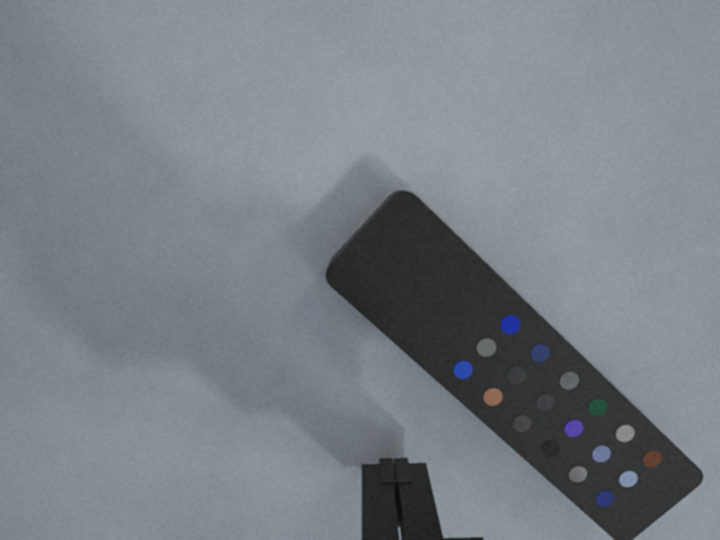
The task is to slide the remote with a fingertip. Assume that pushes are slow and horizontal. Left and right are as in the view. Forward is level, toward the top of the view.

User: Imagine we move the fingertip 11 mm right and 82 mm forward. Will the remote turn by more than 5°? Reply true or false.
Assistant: true
